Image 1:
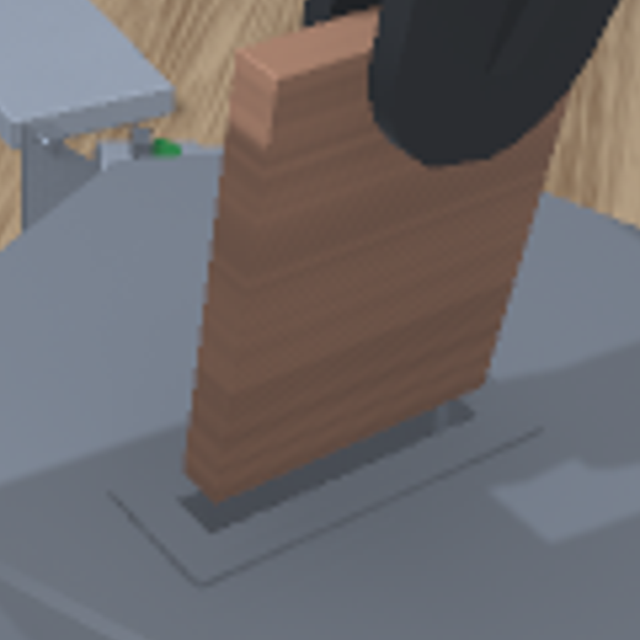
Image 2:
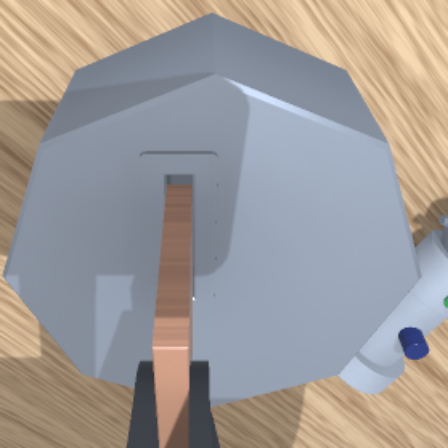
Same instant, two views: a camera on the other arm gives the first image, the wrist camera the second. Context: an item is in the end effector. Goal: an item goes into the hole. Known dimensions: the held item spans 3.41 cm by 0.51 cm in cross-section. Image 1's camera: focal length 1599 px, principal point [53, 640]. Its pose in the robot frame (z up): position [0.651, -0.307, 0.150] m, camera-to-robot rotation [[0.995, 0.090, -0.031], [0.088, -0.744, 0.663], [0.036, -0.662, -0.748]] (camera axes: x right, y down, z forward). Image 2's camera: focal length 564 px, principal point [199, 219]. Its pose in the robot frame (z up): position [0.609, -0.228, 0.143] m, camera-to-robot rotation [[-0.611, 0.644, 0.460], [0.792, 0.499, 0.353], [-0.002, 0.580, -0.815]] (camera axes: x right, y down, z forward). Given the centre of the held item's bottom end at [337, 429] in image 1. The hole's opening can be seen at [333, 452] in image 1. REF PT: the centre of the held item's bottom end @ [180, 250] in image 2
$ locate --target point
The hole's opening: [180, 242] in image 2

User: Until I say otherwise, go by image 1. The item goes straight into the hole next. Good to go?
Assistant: Yes. It's lined up and straight, so guide it straight in.

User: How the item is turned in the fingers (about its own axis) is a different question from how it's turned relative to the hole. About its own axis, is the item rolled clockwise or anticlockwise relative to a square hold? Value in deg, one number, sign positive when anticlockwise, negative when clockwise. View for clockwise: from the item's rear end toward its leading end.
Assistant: 0
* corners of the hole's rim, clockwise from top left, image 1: [177, 496], [443, 381], [479, 411], [211, 530]
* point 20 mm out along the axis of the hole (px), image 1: [370, 287]
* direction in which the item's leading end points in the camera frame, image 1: [-0.03, 0.66, 0.75]
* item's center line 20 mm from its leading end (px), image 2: [178, 315]
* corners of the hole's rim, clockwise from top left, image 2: [165, 176], [192, 176], [193, 298], [170, 298]
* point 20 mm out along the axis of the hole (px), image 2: [177, 305]
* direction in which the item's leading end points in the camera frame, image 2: [0.00, -0.58, 0.82]
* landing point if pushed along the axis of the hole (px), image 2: [181, 242]
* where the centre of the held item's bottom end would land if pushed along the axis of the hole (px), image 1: [332, 451]
